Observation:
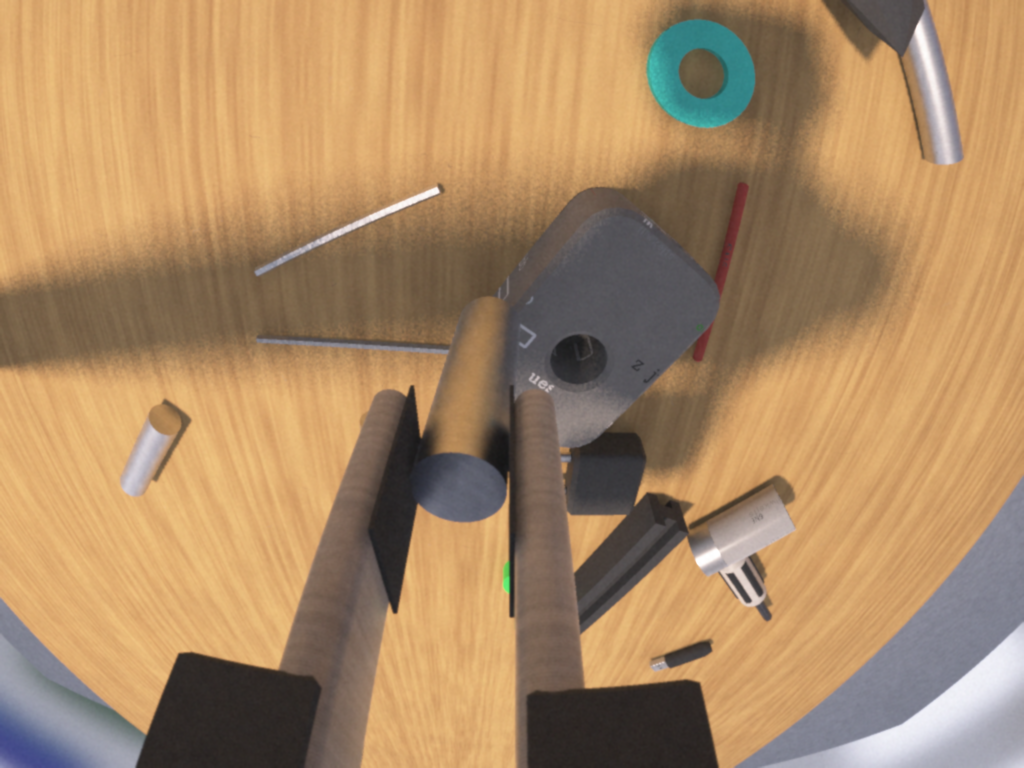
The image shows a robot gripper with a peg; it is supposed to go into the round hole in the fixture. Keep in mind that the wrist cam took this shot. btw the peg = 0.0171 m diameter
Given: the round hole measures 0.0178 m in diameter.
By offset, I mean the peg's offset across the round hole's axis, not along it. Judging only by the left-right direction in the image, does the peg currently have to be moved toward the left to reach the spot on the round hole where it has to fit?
No
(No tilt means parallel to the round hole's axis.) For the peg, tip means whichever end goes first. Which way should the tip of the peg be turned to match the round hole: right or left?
Left
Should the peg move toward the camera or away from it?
away
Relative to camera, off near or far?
Near
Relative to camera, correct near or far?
Far
